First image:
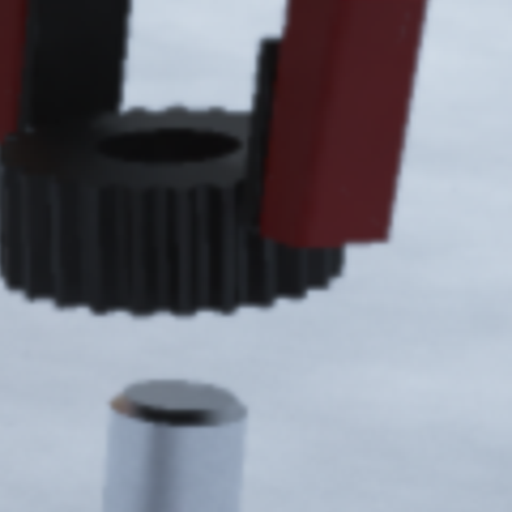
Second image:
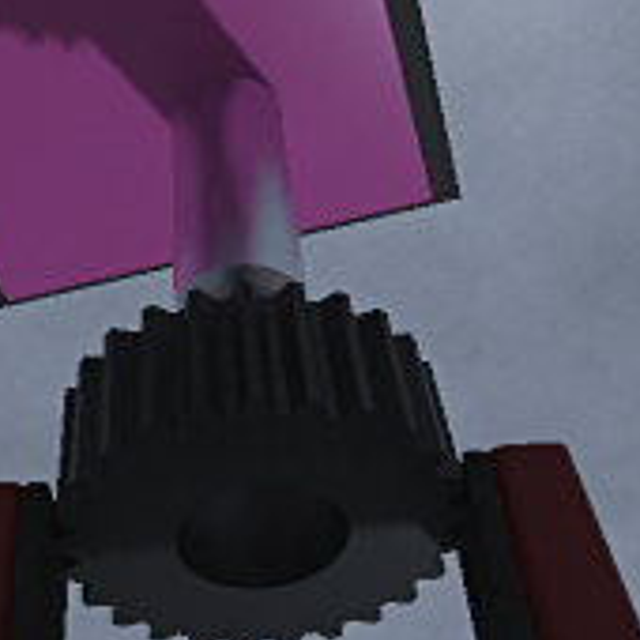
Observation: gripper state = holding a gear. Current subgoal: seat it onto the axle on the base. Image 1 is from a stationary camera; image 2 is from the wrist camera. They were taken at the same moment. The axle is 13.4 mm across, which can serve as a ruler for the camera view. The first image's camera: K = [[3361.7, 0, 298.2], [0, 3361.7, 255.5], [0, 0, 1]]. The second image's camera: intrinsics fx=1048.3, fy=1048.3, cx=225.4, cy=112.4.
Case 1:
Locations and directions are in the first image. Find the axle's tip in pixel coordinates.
[179, 394]
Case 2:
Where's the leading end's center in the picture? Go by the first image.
[171, 268]
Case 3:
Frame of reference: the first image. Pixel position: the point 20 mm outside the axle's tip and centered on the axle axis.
[194, 191]
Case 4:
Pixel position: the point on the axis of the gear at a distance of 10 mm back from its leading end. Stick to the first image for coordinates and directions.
[169, 166]
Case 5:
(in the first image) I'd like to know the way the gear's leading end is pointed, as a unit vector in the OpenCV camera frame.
[0.01, 0.96, 0.27]
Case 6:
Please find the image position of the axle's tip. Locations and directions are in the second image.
[242, 319]
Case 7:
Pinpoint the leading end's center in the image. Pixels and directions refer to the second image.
[250, 417]
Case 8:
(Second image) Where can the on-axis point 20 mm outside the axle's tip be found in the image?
[257, 506]
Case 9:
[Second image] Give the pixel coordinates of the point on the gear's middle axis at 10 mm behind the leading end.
[260, 516]
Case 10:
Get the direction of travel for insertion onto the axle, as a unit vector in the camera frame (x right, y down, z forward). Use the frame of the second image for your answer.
[-0.05, -0.64, 0.77]
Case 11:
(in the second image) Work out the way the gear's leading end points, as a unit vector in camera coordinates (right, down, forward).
[-0.06, -0.56, 0.83]
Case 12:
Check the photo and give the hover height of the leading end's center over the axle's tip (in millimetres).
12.7 mm
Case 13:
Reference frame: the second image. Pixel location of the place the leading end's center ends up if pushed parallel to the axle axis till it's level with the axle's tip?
[241, 306]
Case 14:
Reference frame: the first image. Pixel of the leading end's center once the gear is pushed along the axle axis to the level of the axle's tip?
[162, 397]
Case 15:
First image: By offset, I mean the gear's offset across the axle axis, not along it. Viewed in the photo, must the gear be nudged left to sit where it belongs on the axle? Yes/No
No
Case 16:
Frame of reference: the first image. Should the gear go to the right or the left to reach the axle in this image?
The right
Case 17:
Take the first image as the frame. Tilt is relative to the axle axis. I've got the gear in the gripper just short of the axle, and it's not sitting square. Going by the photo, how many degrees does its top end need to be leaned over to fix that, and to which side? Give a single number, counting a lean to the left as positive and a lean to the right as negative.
-5°
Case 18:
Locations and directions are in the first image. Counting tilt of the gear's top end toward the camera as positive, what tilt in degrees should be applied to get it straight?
-3°
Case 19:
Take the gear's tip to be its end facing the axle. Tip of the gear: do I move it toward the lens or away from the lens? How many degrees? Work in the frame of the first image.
Toward the lens, 3°
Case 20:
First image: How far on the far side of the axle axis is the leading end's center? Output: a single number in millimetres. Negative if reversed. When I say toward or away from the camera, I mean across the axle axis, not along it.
-1.2
